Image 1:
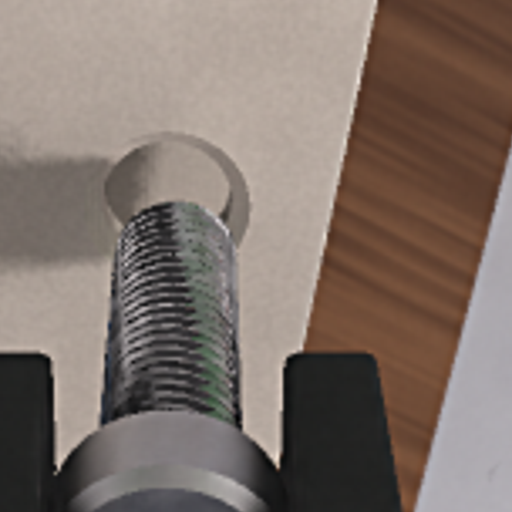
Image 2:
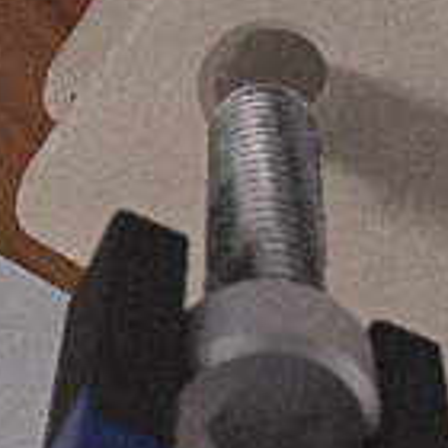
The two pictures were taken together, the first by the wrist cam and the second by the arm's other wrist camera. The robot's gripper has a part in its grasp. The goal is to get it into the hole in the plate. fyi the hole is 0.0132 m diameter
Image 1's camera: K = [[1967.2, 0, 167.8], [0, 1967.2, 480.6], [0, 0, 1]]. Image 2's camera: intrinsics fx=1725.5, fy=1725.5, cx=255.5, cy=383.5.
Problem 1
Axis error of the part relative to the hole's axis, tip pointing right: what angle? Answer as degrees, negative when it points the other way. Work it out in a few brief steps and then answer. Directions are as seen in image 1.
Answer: Tip at [175, 253]
30 mm back along its center line: [171, 412]
If it were straight, that would be at [176, 418]
The difference has a component of 5.1 px left
At about 11.9 px/mm, that's 5.1 / 11.9 = 0.4 mm
Its rear end leans asin(0.4 / 30) = 1° that way, so its tip points right
=> 1
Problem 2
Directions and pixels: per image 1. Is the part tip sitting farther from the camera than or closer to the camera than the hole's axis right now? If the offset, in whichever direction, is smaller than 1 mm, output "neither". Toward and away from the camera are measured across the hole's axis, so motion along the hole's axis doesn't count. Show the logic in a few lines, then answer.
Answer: Image 1: tip at [175, 253], hole at [166, 209]
Image 2: tip at [263, 130], hole at [271, 89]
Let g be the gap along the axis, d the offset away from image 1's camera, and s the offset to the right in image 1
s ≈ 0.8 mm
In image 1 it looks 4.2 mm out along the axis: 0.44 g + 0.9 d = 4.2
In image 2 it looks 4.4 mm out along the axis: 0.42 g - 0.81 d - 0.42 s = 4.4
Solving: g = 10.4 mm, d = -0.4 mm
=> neither
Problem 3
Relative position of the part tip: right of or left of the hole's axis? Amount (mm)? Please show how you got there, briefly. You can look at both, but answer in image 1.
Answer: Tip at [175, 253], hole at [166, 209]
Gap along the axis ≈ 10.5 mm
Pushed straight in, it lands at [175, 205]
Its miss has a component of 8.1 px right
Scale that way ≈ 9.88 px/mm
Offset = 8.1 / 9.88 = 0.8 mm
=> 0.8 mm right
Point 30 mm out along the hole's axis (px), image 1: [166, 359]
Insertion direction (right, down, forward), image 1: [0.00, -0.56, 0.83]
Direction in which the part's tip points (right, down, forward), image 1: [0.01, -0.54, 0.84]
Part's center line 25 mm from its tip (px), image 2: [265, 250]
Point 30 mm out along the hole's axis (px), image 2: [273, 217]
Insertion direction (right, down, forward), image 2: [0.00, -0.56, 0.83]
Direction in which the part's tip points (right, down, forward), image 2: [0.00, -0.58, 0.81]
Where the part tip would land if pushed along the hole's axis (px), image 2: [263, 89]
